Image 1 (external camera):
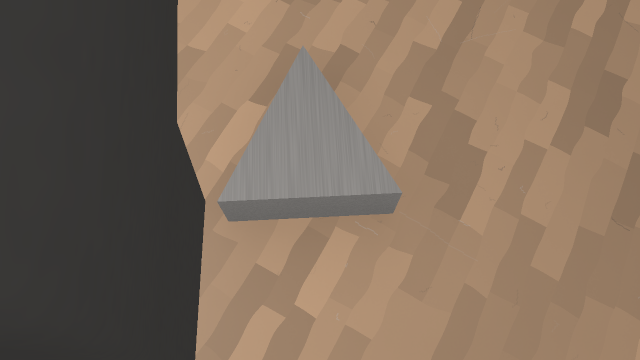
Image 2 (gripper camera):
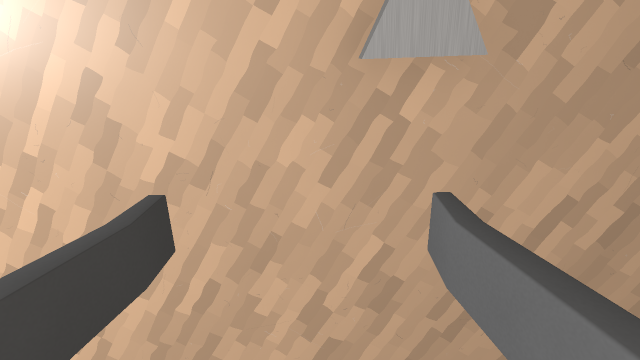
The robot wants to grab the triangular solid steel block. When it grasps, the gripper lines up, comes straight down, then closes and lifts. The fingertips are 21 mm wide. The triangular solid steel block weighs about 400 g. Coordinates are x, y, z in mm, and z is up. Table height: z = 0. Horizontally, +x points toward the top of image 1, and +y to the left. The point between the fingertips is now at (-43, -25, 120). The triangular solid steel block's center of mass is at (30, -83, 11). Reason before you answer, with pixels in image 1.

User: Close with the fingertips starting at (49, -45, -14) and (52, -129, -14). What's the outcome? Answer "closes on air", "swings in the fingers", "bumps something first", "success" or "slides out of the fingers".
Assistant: Open fingertips: (227, 140) and (407, 135)
Their height above the table: -14 mm
Way in: a finger hits the table at (222, 106).
Answer: bumps something first
